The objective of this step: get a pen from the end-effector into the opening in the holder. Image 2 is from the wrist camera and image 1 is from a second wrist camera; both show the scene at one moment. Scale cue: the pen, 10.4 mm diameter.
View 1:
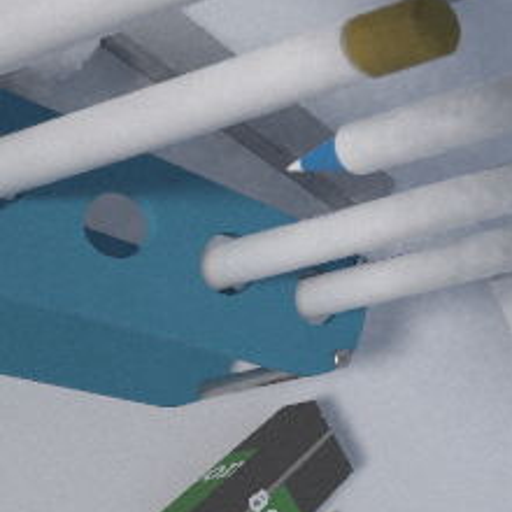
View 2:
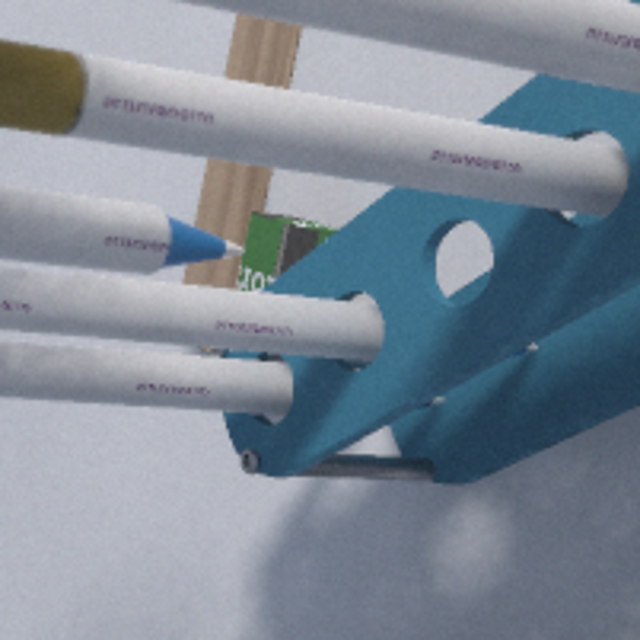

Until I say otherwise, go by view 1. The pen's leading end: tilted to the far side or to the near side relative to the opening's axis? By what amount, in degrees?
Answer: 0 degrees

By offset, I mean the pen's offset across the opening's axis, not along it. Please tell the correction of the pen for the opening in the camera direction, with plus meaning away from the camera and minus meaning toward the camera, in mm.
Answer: -2.1 mm

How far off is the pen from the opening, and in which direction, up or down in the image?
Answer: 1.0 mm up
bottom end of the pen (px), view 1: (289, 168)
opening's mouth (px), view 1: (121, 223)
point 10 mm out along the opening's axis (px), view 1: (158, 212)
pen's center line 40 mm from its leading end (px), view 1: (458, 118)
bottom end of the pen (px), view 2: (242, 251)
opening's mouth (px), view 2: (456, 262)
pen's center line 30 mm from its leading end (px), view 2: (69, 230)
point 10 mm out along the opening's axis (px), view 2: (408, 256)
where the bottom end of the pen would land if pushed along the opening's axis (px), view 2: (456, 276)
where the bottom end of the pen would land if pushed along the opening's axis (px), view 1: (130, 216)
